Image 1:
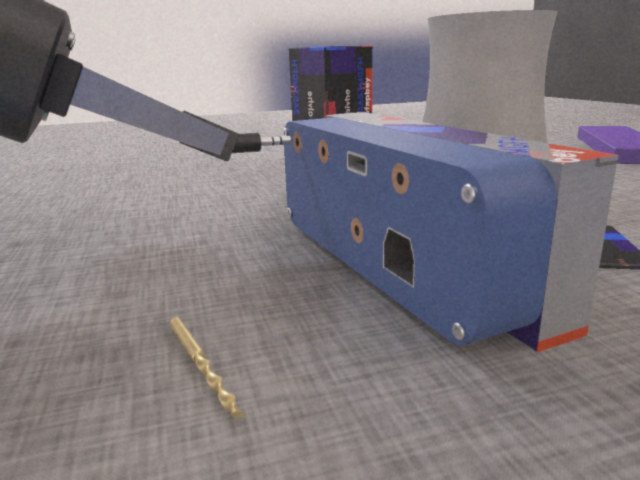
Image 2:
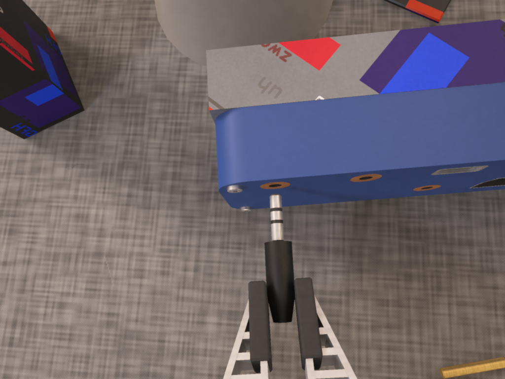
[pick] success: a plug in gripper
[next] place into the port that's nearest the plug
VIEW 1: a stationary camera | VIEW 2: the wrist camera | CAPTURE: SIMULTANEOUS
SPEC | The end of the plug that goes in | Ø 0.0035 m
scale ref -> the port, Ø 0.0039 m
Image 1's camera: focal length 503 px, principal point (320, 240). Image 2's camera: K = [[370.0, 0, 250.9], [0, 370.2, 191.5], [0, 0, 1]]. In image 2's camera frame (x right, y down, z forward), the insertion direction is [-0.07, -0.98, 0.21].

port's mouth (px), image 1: (297, 142)
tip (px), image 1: (290, 140)
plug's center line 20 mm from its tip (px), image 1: (244, 143)
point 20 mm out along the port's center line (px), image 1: (252, 146)
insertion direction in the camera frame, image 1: [0.91, -0.17, 0.38]
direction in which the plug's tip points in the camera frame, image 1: [0.92, -0.13, 0.37]
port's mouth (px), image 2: (275, 185)
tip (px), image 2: (275, 194)
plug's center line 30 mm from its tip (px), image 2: (281, 300)
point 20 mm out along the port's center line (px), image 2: (280, 253)
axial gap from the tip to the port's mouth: 3.0 mm
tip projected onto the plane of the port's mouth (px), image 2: (274, 184)
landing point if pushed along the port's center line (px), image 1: (297, 139)

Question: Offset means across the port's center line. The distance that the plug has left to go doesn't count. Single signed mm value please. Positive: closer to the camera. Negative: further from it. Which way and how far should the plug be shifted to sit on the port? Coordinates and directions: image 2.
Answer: -1.1

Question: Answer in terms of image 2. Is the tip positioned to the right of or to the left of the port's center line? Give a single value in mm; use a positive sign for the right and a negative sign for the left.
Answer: -0.2

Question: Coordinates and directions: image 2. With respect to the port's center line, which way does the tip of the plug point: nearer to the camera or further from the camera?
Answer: further

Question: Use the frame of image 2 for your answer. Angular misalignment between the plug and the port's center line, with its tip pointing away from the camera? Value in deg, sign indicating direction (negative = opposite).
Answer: 2

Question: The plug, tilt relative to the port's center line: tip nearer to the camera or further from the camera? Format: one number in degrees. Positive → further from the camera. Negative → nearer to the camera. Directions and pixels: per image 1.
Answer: -1

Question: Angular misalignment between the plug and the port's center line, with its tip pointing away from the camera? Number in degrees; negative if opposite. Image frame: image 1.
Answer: -1
